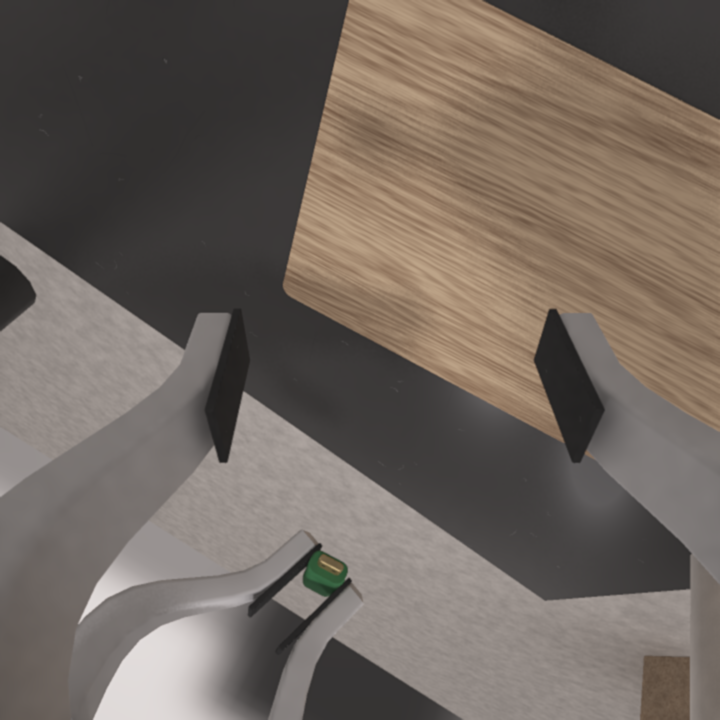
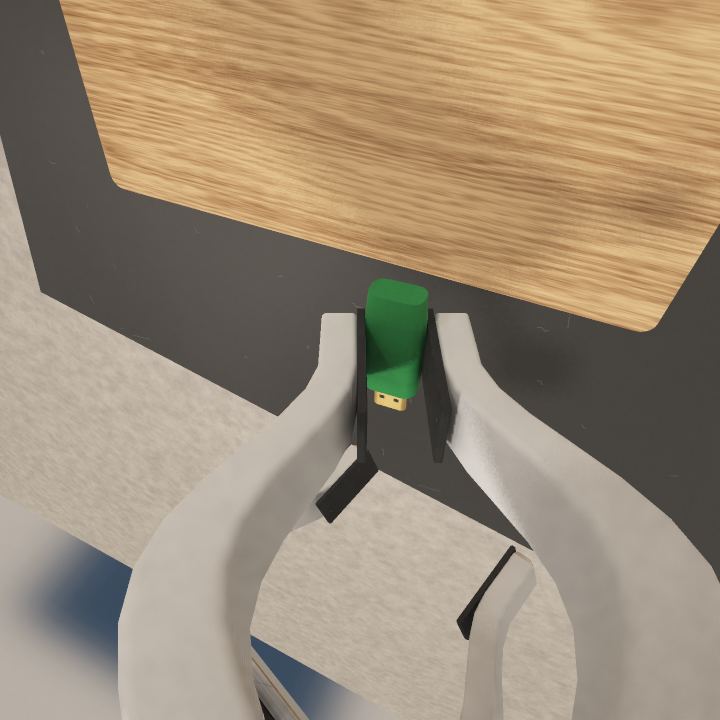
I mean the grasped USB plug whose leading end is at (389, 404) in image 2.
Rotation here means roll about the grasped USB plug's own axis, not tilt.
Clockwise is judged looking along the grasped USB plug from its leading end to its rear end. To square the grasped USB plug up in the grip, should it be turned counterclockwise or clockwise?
clockwise
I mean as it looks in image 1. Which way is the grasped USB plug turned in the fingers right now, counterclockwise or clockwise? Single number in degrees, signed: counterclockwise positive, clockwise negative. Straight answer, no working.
22.2
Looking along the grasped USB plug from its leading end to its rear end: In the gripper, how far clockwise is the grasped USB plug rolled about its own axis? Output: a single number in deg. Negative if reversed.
-22.2
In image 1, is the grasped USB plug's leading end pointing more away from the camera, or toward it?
toward
